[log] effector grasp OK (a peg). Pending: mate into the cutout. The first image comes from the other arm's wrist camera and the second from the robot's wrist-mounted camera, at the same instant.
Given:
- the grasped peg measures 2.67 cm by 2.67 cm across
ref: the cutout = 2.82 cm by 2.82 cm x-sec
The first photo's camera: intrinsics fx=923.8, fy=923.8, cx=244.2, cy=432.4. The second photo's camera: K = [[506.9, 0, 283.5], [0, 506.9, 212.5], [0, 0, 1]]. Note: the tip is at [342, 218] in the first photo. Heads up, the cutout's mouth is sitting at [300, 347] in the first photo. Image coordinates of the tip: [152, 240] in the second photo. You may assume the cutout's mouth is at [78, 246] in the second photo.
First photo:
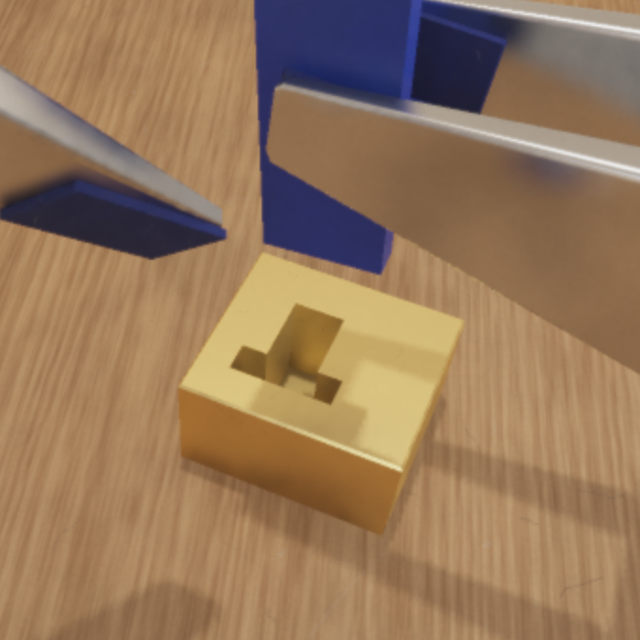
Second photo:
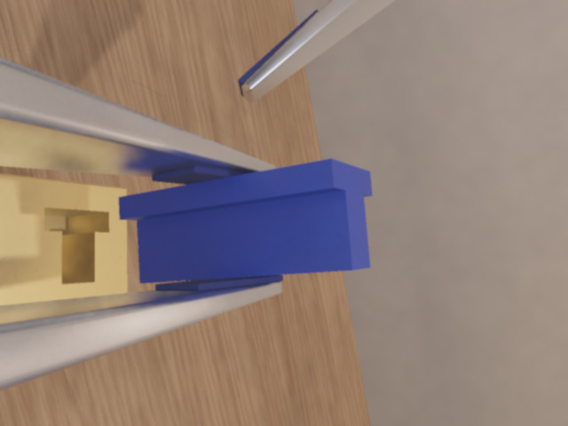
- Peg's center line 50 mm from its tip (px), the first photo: [354, 2]
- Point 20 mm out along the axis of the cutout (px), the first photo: [306, 294]
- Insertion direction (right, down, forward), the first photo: [-0.03, 0.57, 0.82]
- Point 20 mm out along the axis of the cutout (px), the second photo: [113, 243]
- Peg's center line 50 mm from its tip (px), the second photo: [286, 225]
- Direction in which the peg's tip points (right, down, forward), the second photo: [-0.87, 0.11, 0.48]
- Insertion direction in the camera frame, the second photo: [-0.84, 0.08, 0.54]
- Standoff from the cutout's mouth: 4.68 cm
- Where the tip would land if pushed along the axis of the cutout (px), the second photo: [64, 247]
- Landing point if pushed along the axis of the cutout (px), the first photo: [321, 354]
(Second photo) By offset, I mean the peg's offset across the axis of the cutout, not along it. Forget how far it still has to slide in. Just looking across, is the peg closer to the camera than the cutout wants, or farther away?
closer
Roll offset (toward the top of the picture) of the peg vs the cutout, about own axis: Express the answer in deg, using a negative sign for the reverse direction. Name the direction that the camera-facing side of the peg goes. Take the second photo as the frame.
-0.9
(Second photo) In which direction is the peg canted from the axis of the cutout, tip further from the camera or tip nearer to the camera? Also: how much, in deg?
Nearer, 3.7°
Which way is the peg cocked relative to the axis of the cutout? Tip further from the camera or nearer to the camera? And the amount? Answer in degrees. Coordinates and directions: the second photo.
Nearer, 3.7°
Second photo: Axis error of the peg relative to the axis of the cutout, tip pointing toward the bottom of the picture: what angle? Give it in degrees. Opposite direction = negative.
+1.9
